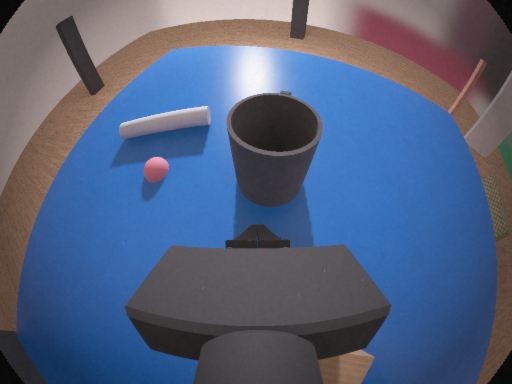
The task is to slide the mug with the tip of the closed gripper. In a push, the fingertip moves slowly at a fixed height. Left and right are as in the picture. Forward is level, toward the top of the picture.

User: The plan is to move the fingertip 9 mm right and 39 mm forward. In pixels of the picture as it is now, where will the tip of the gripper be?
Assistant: [266, 190]

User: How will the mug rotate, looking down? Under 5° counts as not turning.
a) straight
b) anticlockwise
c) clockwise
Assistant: a
